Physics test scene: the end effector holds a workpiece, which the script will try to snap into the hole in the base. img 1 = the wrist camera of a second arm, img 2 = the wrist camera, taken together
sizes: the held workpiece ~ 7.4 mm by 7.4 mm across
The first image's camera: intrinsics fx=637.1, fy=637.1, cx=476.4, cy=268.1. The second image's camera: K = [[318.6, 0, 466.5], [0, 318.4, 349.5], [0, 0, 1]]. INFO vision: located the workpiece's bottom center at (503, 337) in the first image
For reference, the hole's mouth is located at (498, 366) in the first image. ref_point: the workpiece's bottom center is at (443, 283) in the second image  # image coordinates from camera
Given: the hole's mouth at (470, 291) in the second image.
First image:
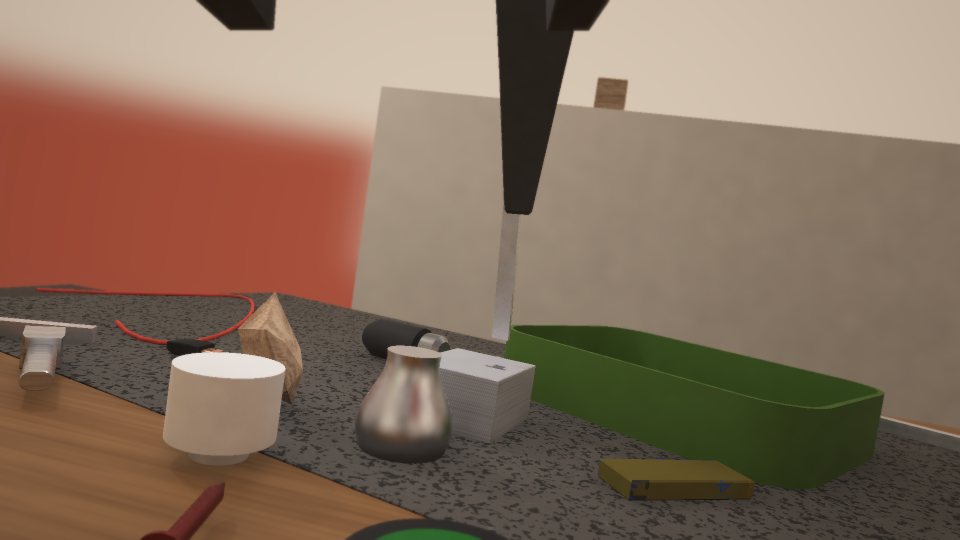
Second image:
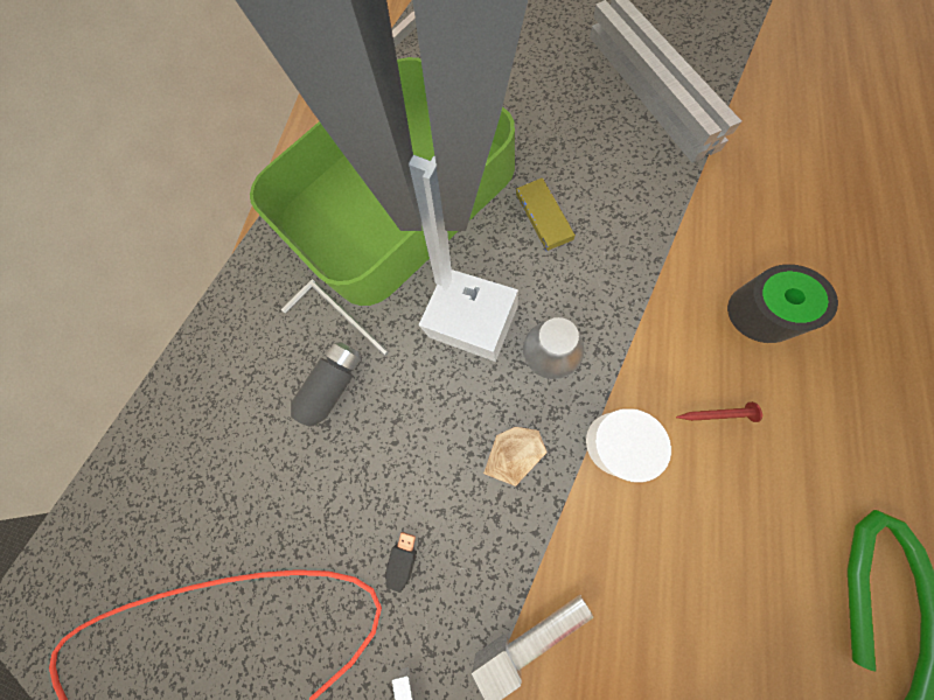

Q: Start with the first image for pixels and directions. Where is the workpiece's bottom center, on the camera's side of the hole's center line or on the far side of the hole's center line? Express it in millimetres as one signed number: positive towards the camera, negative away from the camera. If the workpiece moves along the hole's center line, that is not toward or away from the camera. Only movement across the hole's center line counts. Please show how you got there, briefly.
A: The first image: bottom at (503, 337), hole at (498, 366)
The second image: bottom at (443, 283), hole at (470, 291)
Let g be the gap along the axis, d the offset away from the first image's camera, and s the offset to the right in the first image
s ≈ 0.2 mm
In the first image it looks 12.8 mm out along the axis: 0.98 g + 0.19 d = 12.8
In the second image it looks -12.7 mm across the axis (right is positive): -0.95 d + 0.32 s = -12.7
Solving: g = 10.5 mm, d = 13.4 mm
Answer: -13.4

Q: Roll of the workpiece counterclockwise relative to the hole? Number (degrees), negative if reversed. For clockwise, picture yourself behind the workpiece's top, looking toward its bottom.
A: -1

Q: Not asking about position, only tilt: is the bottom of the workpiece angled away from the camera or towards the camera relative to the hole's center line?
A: away
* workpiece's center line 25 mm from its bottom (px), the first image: (508, 280)
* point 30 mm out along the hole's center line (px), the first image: (508, 294)
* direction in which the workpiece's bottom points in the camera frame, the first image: [-0.08, 0.98, 0.20]
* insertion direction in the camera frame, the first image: [-0.14, 0.99, 0.05]
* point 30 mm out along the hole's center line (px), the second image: (461, 264)
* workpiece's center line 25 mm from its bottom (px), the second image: (439, 261)
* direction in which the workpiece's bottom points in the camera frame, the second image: [0.00, 0.21, 0.98]
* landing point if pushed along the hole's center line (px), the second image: (447, 291)
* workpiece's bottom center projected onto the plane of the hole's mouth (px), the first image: (499, 360)

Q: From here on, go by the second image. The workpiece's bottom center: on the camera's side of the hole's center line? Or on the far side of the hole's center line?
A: far side

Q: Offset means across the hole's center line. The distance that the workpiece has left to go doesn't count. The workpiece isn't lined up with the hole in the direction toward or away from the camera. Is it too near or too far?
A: Too far

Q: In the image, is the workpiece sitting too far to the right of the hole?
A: No
